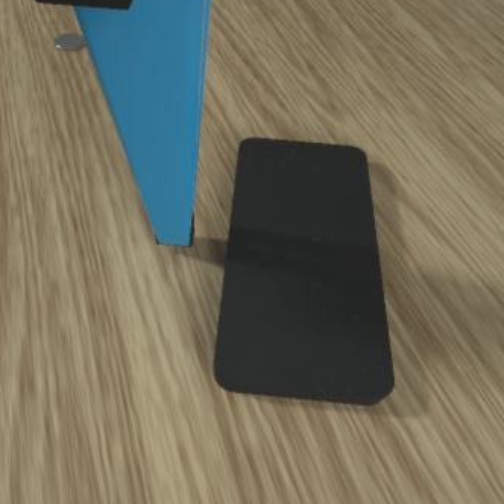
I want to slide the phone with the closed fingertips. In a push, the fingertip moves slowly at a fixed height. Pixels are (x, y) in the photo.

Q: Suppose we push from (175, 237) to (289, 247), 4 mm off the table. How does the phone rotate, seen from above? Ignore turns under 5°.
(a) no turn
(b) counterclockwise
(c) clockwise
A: a
